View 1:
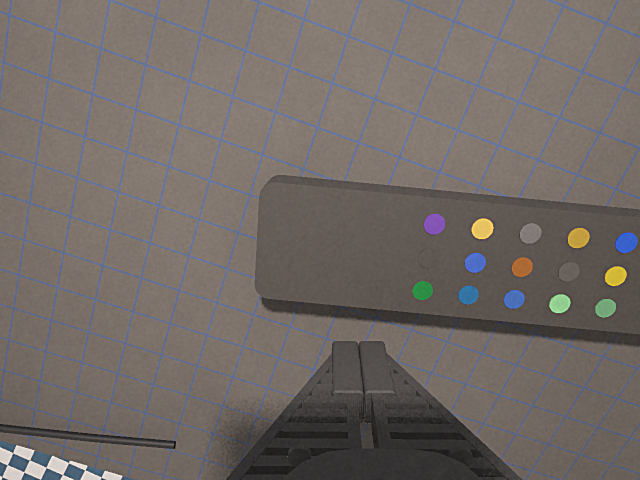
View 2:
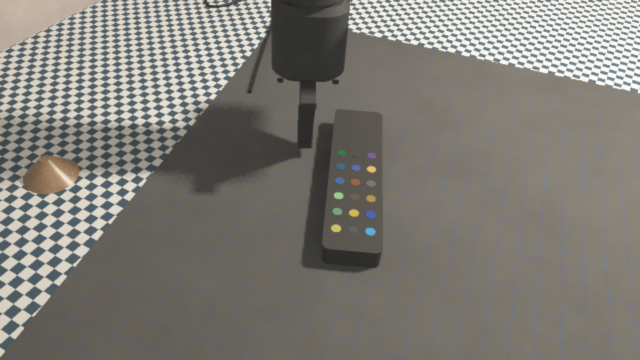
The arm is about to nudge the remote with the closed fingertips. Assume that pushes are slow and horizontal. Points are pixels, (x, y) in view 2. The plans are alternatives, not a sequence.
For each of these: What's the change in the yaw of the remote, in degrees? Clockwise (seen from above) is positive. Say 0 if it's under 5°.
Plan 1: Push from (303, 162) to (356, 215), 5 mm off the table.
-18
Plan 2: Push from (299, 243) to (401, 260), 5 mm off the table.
-34
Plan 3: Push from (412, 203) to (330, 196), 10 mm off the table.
30
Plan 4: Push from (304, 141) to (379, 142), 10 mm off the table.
30
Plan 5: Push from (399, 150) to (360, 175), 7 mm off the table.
-6
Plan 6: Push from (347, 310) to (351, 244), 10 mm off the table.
0
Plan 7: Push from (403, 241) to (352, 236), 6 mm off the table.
16
